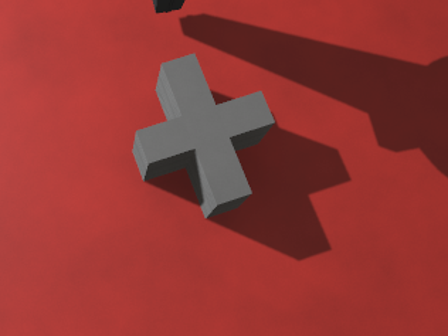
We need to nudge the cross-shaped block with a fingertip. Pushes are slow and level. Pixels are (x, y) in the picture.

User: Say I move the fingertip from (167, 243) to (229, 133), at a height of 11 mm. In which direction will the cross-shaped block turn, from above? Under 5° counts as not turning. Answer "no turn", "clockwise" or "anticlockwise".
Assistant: anticlockwise
